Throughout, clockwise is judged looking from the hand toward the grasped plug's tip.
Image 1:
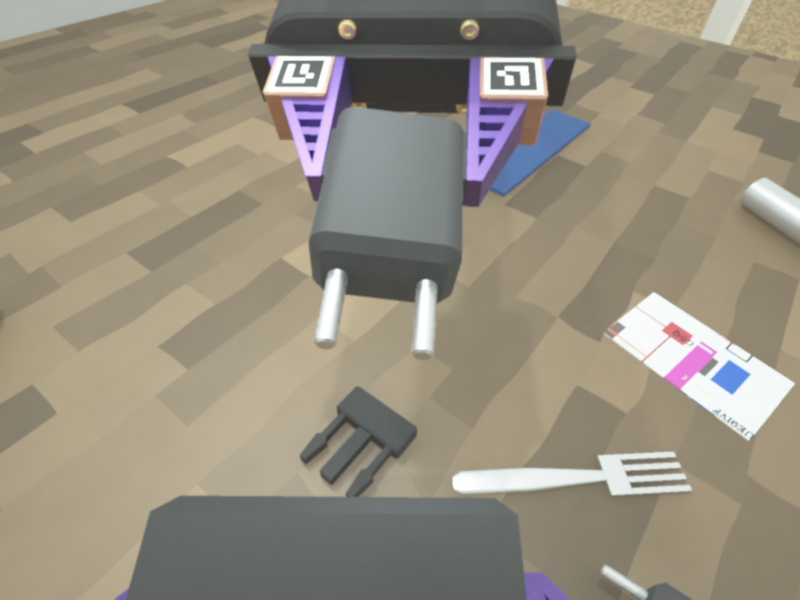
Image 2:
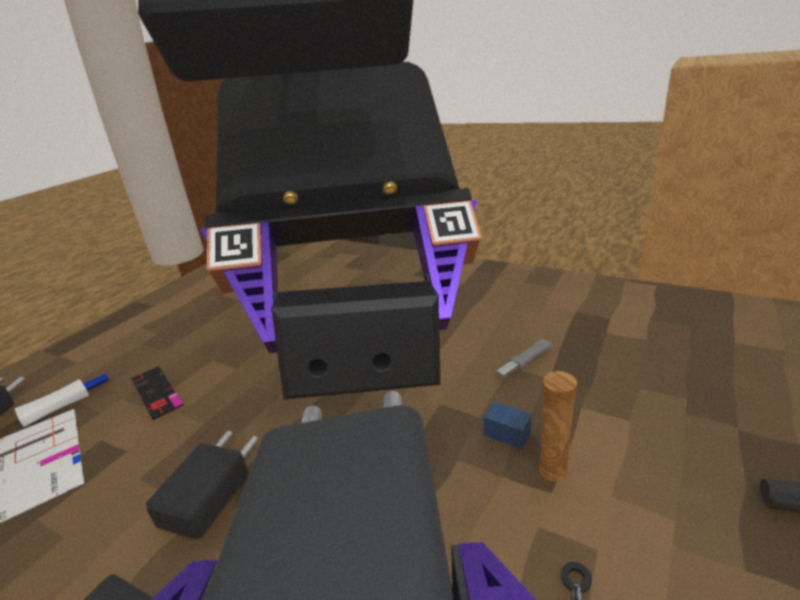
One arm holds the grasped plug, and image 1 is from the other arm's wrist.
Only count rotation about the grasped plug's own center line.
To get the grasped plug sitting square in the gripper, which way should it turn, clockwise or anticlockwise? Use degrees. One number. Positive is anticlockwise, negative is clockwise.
-8
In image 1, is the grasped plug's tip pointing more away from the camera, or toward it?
toward
